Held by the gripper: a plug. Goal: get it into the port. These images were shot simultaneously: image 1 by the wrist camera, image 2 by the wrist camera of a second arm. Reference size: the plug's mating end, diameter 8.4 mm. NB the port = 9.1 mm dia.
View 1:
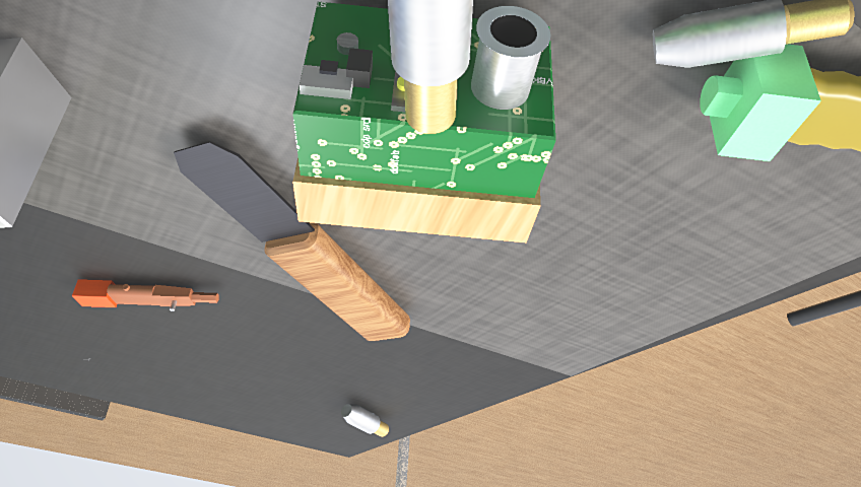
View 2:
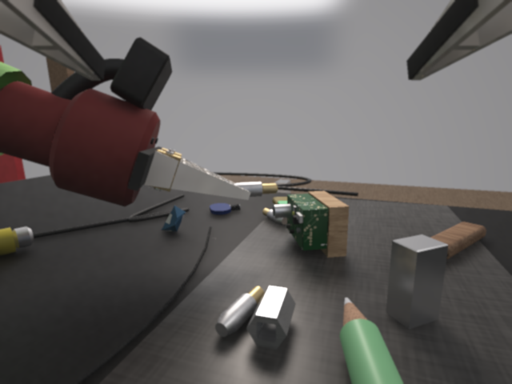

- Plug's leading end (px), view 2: (276, 188)
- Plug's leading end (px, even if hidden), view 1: (430, 119)
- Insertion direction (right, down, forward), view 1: [-0.09, 0.53, 0.85]
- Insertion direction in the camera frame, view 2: [0.99, -0.05, 0.13]
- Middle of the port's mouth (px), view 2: (273, 211)
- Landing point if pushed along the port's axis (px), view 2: (277, 188)
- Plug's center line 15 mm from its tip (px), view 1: (430, 52)
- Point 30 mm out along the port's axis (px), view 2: (241, 213)
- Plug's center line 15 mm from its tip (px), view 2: (259, 189)
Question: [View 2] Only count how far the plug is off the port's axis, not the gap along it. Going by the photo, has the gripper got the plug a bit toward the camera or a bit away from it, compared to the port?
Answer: A bit toward the camera, 20.5 mm.
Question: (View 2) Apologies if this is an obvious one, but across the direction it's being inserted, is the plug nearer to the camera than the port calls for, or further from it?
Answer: nearer
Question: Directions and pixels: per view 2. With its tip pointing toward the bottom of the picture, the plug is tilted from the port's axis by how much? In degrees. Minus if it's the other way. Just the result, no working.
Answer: 0
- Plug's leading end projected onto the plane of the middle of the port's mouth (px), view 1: (430, 120)
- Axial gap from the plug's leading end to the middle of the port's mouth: 0.4 mm
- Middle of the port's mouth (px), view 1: (513, 31)
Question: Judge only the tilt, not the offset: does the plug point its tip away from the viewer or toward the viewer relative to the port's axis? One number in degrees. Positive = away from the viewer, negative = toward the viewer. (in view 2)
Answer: +5
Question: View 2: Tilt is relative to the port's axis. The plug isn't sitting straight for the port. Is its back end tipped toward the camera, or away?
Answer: Toward
